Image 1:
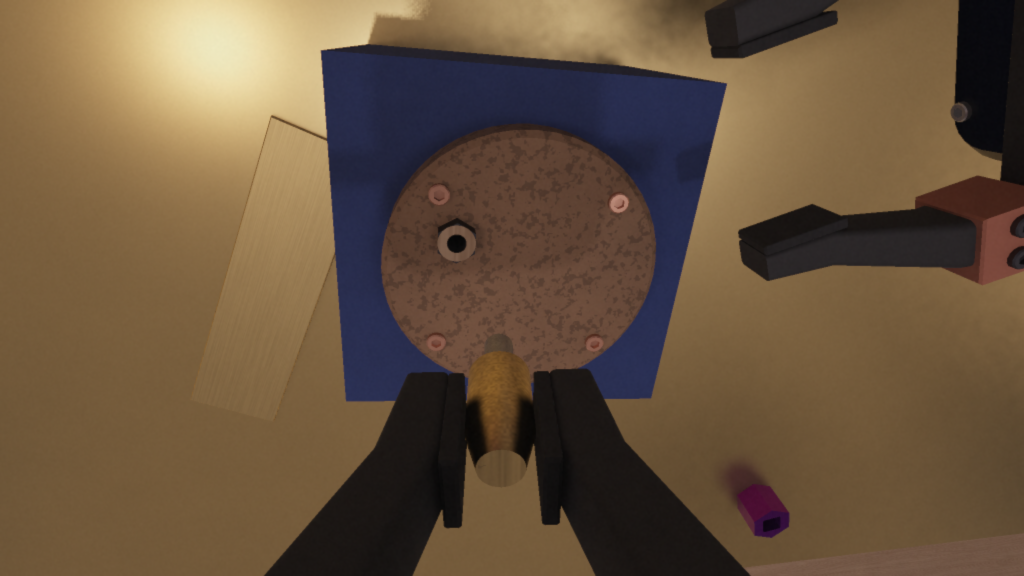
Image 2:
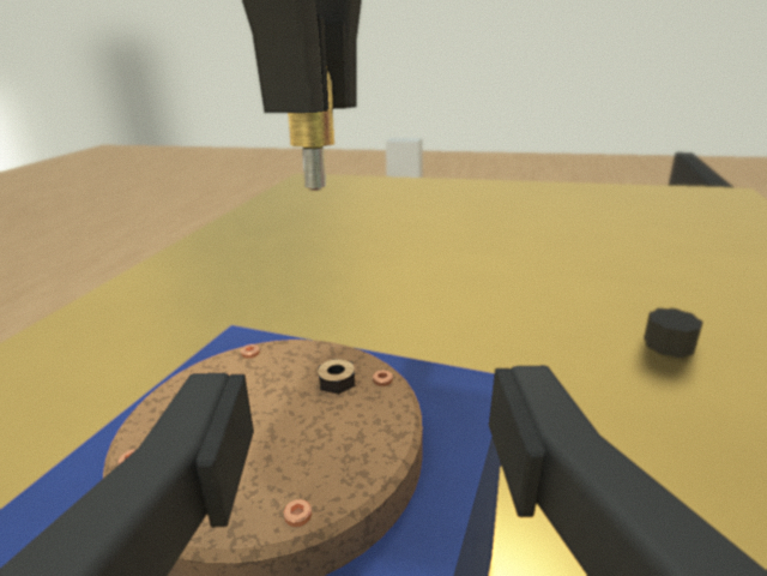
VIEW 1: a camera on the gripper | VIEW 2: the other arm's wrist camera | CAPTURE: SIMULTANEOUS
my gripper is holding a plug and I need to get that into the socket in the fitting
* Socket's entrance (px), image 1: (456, 243)
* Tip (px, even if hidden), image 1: (498, 343)
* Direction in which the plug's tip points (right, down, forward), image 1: [-0.03, -0.45, 0.89]
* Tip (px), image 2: (315, 189)
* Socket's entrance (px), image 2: (336, 369)
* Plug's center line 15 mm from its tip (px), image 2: (311, 127)
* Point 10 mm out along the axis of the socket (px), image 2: (333, 343)
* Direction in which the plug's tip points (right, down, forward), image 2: [0.02, 0.93, 0.37]
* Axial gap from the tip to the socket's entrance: 6.1 cm
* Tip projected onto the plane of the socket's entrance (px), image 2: (334, 383)
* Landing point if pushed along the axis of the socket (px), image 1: (479, 235)

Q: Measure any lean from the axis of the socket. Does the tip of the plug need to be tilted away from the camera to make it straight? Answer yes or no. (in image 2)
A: yes

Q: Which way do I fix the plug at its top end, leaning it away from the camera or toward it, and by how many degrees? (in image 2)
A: Toward the camera, 4.5°

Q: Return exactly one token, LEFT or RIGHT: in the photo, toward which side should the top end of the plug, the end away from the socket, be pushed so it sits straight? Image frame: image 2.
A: LEFT

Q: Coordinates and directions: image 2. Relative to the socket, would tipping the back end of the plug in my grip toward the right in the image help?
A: No

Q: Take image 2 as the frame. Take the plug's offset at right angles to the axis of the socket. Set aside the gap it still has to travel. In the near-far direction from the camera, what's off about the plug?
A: It's too near the camera.

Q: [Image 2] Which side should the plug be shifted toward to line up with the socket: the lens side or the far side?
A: the far side
